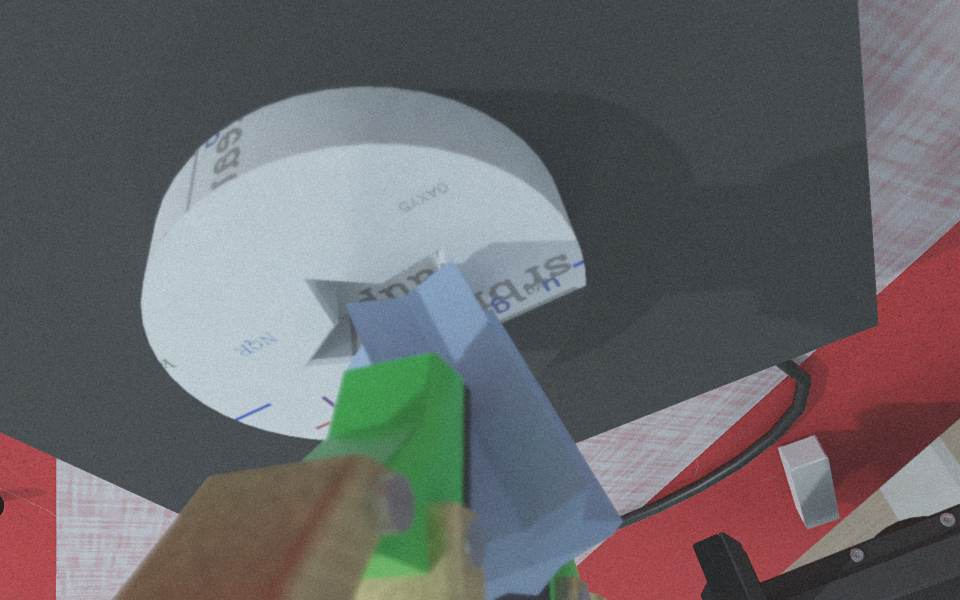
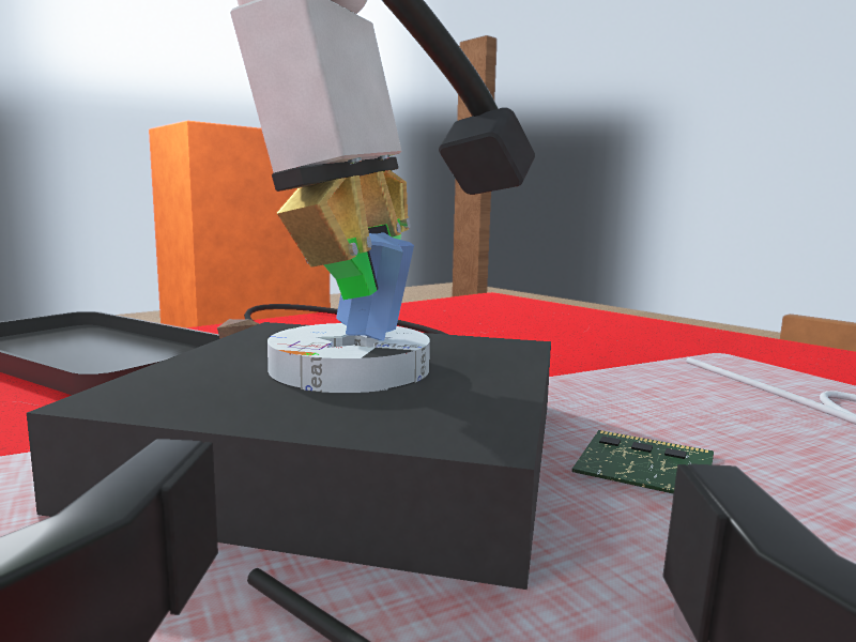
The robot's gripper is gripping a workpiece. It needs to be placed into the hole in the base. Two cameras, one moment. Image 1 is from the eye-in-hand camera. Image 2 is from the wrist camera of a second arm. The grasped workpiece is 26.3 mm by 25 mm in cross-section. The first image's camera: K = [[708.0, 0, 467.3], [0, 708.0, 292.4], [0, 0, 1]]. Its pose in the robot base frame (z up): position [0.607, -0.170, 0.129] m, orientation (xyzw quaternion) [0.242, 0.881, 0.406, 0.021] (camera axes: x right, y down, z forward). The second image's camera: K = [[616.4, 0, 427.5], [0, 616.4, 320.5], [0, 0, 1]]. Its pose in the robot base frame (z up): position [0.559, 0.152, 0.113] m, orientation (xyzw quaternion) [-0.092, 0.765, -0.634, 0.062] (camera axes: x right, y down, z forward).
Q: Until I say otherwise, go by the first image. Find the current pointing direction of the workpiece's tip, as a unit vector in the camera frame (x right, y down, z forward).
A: [-0.40, -0.67, 0.62]
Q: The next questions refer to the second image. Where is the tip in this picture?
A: [365, 329]
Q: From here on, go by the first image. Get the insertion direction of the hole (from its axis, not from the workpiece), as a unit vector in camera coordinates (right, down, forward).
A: [-0.16, -0.73, 0.67]
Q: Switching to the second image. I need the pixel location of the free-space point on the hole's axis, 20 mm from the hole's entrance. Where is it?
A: [353, 293]
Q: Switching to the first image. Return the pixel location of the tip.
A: [411, 323]
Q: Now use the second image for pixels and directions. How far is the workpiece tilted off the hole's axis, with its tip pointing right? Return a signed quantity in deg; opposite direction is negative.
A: -10
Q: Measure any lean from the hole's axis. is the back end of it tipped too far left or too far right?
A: right
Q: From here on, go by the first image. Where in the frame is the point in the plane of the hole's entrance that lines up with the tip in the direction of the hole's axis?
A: [408, 303]
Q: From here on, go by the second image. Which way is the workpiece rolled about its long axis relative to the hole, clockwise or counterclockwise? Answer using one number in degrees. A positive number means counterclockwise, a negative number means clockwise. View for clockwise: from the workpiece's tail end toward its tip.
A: -1
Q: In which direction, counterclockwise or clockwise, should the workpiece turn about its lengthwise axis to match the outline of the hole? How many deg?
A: 1° counterclockwise
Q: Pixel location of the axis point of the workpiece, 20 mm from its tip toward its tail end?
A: [374, 286]
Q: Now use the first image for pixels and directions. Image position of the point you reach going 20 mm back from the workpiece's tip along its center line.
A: [462, 425]
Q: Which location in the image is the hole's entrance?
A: [395, 324]
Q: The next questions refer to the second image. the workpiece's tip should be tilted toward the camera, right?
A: yes
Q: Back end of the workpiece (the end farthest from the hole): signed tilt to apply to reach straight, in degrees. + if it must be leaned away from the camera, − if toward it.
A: 10°
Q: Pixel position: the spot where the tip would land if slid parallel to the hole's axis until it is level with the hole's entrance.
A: [365, 339]
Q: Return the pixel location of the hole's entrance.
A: [353, 339]
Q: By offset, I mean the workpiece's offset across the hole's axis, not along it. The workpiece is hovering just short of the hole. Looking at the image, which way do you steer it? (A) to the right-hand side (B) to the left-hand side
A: B
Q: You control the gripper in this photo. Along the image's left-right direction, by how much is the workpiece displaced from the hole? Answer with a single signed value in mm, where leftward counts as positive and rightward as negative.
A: -4.9 mm
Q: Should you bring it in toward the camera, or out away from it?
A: In toward the camera
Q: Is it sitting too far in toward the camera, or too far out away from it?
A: Too far out away from it
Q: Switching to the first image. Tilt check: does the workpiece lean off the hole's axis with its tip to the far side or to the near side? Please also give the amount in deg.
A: 0°
